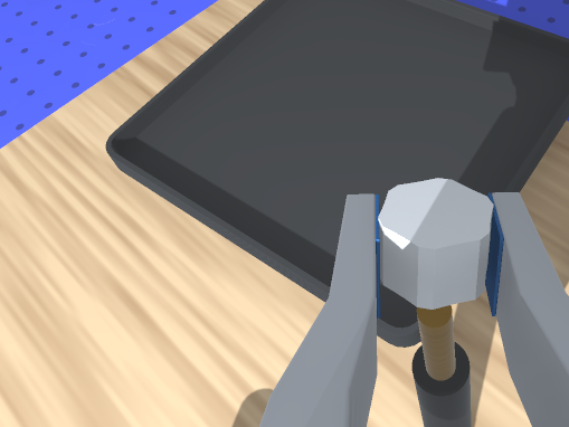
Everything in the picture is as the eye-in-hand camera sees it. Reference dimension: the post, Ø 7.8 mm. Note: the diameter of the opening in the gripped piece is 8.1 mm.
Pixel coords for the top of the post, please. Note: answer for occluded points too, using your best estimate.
(434, 310)
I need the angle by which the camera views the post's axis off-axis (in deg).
24.1
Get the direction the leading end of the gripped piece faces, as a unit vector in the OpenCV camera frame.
[0.01, 0.88, 0.48]
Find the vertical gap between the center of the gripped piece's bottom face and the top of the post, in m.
0.0166
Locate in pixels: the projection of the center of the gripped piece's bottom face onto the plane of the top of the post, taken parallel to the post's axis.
(437, 305)
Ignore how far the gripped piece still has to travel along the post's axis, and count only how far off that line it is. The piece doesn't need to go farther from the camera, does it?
No, it doesn't.
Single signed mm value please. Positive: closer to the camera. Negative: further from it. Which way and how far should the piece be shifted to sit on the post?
1.2
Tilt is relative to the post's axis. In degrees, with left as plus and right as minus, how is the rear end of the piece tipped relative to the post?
-6.6°
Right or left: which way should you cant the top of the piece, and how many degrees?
Left, 6.6 degrees
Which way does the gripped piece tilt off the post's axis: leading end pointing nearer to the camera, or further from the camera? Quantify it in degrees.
20.7 deg nearer
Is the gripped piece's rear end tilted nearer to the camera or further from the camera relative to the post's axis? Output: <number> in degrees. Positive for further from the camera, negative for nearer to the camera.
20.7
